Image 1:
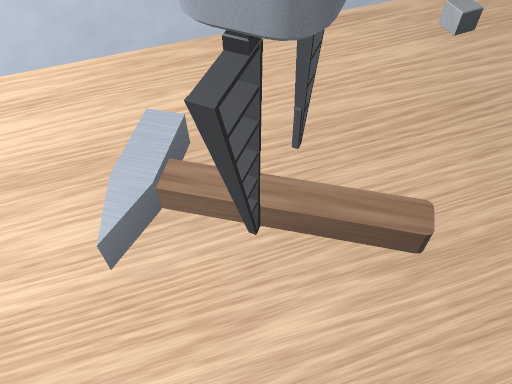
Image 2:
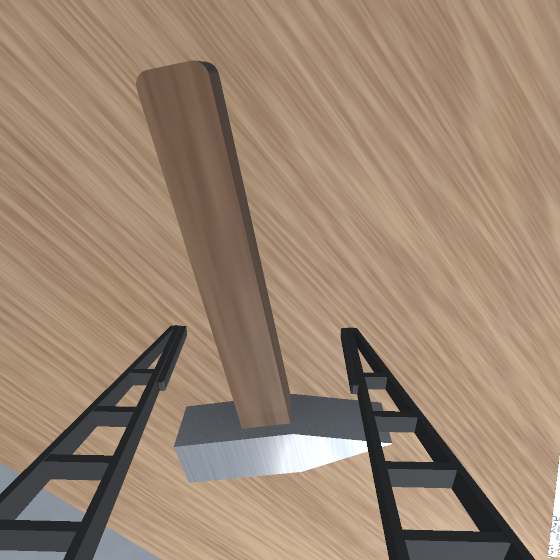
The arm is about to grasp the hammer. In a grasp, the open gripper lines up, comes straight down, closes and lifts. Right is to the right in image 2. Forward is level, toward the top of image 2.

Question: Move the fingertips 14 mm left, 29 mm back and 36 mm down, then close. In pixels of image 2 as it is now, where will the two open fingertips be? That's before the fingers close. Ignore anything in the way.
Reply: [183, 337] and [301, 339]

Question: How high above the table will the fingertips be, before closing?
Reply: 16 mm

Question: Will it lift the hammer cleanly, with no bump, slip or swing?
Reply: No

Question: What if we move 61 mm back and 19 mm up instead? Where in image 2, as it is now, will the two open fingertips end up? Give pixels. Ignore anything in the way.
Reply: [192, 476] and [335, 479]

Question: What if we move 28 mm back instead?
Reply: [194, 385] and [336, 387]

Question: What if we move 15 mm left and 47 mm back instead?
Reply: [164, 417] and [298, 420]

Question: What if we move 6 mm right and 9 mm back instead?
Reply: [205, 348] and [354, 350]

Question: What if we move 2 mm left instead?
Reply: [180, 330] and [334, 332]

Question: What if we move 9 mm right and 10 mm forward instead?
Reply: [208, 307] and [367, 309]

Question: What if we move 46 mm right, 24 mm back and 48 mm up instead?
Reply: [305, 484] and [499, 488]

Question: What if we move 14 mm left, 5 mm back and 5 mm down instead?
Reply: [158, 332] and [305, 334]
